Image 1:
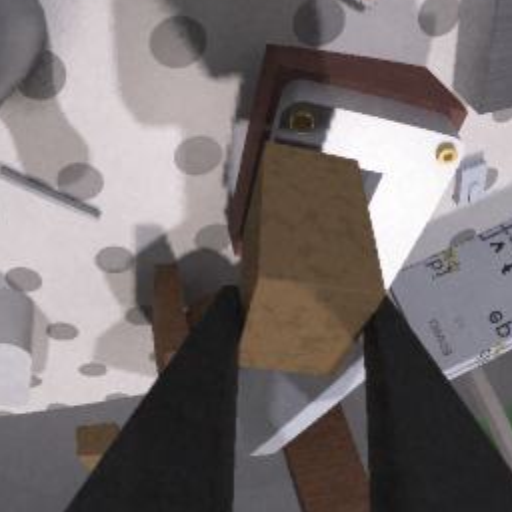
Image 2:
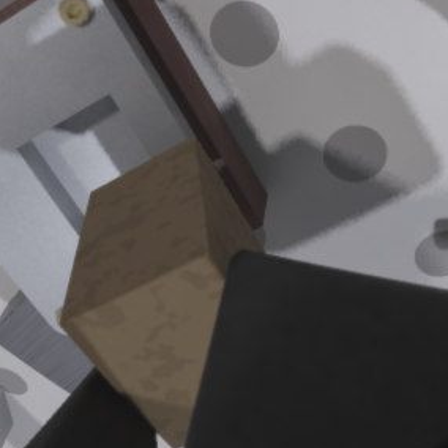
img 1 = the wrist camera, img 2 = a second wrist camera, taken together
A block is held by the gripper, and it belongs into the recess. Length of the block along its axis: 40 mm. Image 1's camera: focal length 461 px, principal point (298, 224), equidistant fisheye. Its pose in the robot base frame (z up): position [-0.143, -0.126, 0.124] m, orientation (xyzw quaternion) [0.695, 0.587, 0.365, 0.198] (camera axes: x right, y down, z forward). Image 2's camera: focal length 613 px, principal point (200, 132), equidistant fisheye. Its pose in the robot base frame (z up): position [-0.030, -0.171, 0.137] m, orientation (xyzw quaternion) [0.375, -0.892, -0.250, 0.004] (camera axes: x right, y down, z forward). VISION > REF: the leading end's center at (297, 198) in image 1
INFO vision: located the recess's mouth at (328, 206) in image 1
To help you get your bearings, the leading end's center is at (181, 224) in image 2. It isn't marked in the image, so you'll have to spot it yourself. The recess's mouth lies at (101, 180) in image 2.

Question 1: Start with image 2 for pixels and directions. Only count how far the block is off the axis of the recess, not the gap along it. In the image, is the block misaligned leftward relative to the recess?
No
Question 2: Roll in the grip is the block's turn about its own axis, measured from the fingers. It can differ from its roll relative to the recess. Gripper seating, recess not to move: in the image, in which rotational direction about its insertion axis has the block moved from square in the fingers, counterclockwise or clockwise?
Clockwise
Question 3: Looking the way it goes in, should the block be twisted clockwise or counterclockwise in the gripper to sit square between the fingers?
It should be twisted counterclockwise in the gripper.
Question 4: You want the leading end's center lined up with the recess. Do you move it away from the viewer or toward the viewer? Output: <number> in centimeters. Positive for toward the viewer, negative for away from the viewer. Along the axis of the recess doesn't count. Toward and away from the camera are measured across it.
+0.16
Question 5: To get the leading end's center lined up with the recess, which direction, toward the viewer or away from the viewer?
Toward
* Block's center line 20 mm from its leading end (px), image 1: (299, 256)
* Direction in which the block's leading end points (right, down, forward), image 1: [-0.03, -0.68, 0.73]
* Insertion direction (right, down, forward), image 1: [-0.02, -0.69, 0.73]
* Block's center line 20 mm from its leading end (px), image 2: (184, 283)
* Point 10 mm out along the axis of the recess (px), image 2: (96, 202)
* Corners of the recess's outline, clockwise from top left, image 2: (16, 148), (109, 93), (185, 211), (95, 258)
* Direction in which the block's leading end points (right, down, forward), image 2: [-0.05, -0.35, 0.94]
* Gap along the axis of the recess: 1.28 cm
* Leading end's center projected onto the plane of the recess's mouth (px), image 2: (180, 195)
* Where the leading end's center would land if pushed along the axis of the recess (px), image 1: (296, 167)
